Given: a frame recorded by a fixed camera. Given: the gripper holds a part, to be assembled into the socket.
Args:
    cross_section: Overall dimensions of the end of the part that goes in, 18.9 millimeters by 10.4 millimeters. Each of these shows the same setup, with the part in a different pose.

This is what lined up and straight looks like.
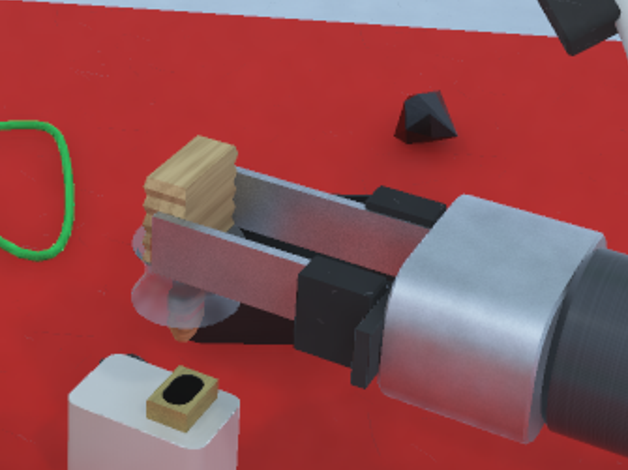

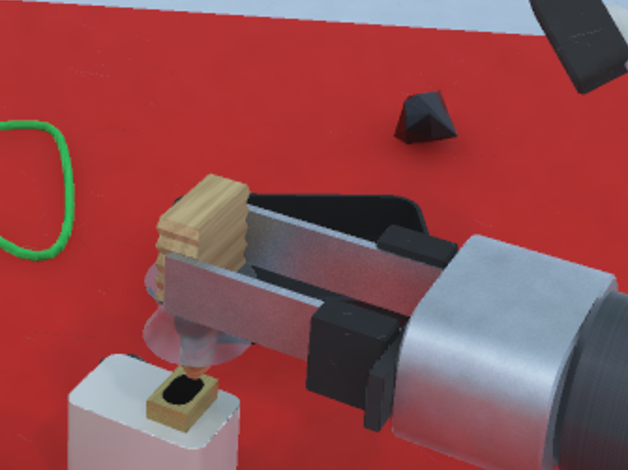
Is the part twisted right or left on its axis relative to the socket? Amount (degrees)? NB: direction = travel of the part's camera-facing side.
0°

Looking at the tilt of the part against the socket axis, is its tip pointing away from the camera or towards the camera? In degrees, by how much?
0°
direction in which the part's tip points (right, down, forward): [-0.03, 0.91, 0.41]
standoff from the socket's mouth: 11.8 mm

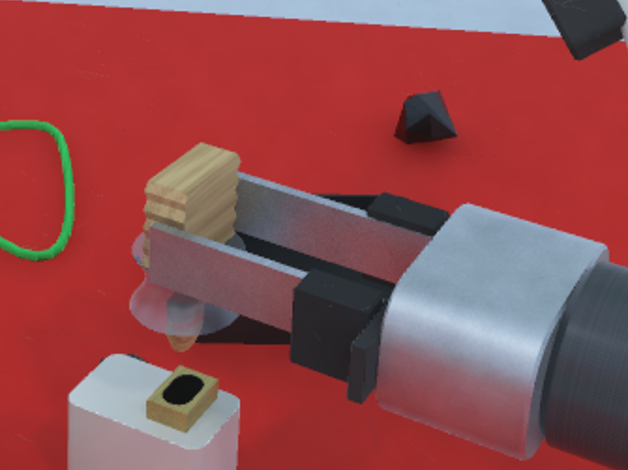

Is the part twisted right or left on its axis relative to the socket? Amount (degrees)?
left, 1°

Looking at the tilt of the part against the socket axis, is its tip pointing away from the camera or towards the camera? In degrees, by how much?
towards, 2°
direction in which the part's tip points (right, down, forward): [-0.05, 0.92, 0.38]
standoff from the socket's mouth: 26.1 mm

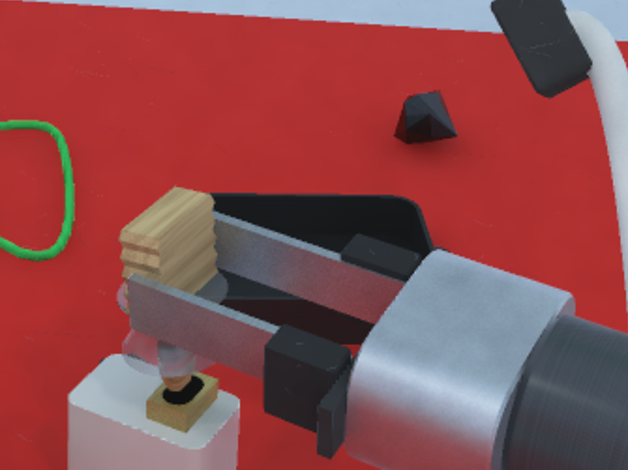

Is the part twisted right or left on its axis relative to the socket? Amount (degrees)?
left, 2°

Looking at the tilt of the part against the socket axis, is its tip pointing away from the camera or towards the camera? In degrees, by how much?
towards, 3°
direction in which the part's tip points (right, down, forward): [0.06, 0.93, 0.37]
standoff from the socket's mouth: 2.2 mm

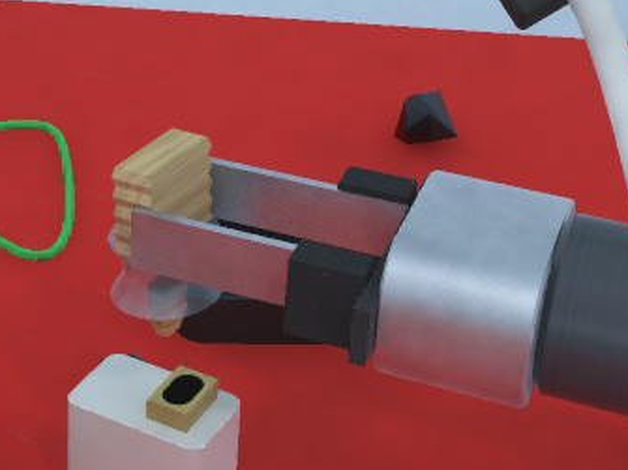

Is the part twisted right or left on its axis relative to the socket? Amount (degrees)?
left, 4°

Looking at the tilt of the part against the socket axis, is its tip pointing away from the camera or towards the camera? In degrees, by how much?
towards, 2°
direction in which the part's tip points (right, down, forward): [0.03, 0.93, 0.37]
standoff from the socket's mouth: 28.0 mm

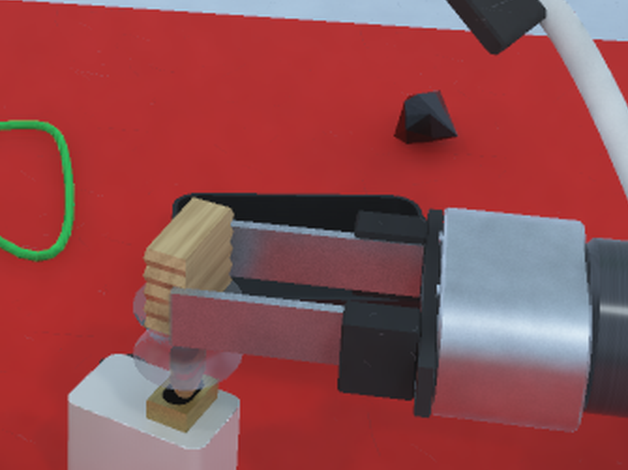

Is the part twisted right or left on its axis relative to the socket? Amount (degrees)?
right, 2°

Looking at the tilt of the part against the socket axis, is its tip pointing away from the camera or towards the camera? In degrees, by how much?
away, 3°
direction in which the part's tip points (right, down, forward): [-0.01, 0.89, 0.46]
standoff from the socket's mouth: 0.5 mm

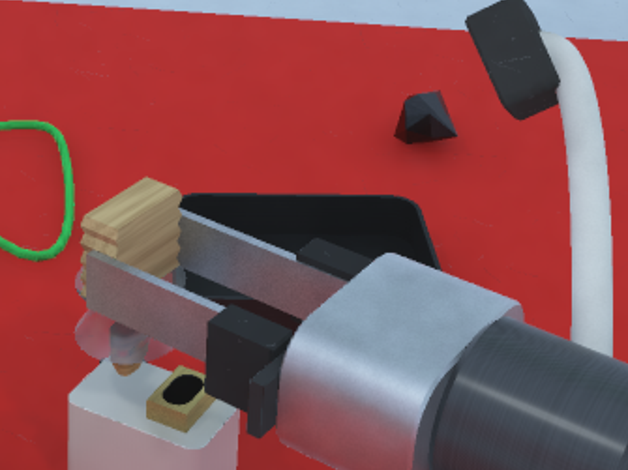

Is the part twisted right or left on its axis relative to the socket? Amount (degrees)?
left, 7°

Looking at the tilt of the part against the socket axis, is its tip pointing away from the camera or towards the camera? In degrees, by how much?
0°
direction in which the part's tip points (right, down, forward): [-0.03, 0.91, 0.41]
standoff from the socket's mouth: 2.0 mm

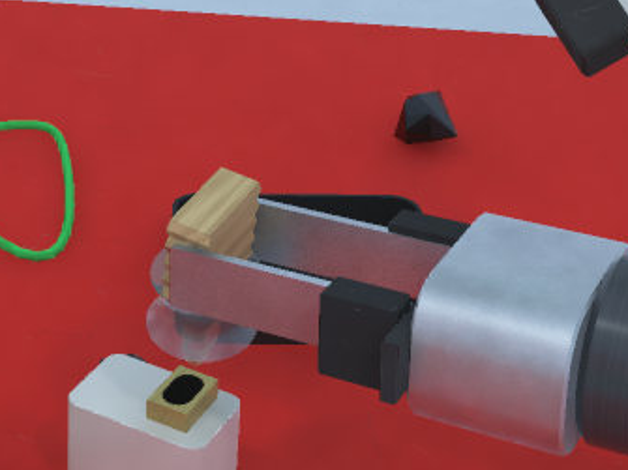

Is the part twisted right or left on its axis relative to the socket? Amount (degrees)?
0°

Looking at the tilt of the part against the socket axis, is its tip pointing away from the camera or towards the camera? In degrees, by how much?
away, 7°
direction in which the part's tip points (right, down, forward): [-0.08, 0.85, 0.52]
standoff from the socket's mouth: 18.8 mm
